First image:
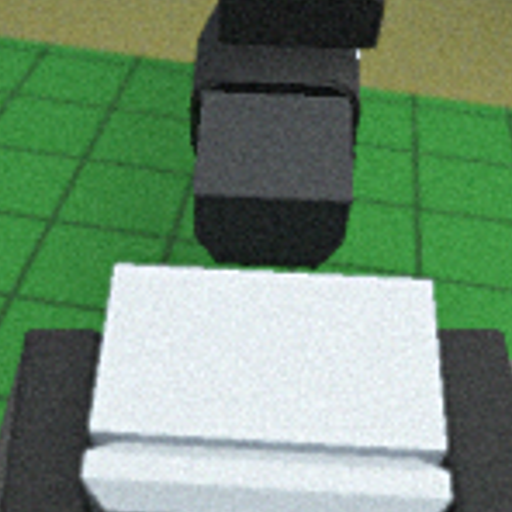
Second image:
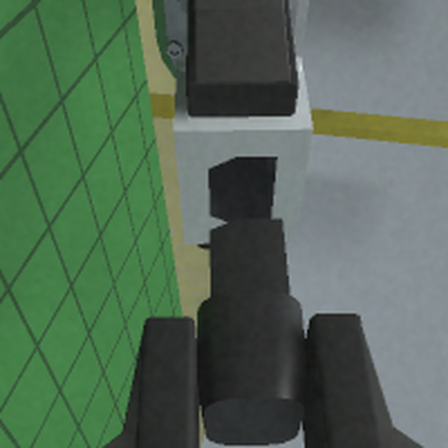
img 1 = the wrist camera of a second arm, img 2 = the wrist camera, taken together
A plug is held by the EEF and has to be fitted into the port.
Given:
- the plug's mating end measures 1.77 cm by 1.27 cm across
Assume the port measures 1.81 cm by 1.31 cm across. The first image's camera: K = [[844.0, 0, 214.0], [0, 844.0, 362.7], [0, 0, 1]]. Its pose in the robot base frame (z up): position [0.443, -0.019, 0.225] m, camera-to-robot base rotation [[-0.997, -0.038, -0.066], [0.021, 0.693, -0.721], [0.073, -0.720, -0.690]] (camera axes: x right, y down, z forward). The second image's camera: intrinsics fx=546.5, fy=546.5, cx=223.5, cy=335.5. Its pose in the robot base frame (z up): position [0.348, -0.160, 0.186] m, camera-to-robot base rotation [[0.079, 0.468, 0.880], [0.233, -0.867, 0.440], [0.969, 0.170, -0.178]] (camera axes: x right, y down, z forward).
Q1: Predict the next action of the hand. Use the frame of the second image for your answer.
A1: It's lined up and straight, so push it straight in.
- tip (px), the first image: (269, 234)
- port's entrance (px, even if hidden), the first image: (265, 343)
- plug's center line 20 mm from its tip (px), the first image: (273, 115)
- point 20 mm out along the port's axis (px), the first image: (270, 203)
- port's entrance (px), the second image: (241, 193)
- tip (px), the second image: (244, 251)
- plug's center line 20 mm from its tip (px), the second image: (249, 342)
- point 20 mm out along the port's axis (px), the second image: (245, 271)
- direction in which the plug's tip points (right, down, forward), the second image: [-0.02, -0.85, 0.53]
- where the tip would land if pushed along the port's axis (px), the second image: (241, 193)
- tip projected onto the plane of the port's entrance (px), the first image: (265, 343)
